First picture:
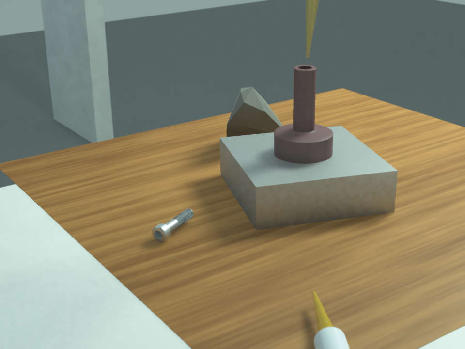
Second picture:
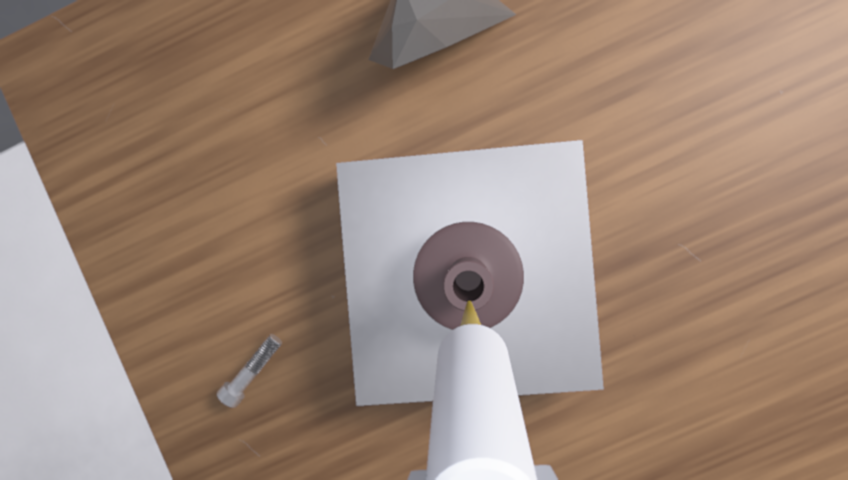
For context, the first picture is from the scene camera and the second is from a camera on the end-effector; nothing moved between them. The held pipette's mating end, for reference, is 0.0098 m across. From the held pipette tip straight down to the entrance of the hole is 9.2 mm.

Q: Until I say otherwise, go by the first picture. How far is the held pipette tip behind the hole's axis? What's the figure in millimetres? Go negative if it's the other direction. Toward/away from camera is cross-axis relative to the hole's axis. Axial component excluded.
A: -4.8

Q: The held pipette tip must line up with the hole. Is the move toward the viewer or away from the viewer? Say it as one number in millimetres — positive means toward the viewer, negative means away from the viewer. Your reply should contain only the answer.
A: -4.8

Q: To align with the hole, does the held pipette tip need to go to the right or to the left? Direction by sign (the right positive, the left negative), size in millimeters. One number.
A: -1.5

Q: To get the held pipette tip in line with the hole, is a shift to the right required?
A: no

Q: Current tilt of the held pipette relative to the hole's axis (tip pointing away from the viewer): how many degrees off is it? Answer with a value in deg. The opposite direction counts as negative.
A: 9

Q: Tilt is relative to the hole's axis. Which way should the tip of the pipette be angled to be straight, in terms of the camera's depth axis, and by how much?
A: Toward the camera, 9°
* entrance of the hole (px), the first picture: (305, 67)
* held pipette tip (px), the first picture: (307, 57)
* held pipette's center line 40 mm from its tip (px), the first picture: (311, 5)
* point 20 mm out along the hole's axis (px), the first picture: (305, 41)
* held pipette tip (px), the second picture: (469, 303)
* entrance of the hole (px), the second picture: (468, 286)
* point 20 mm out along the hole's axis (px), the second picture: (468, 291)
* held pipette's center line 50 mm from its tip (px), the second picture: (472, 359)
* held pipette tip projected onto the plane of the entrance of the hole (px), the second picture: (469, 301)
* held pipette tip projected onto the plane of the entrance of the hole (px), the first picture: (307, 69)
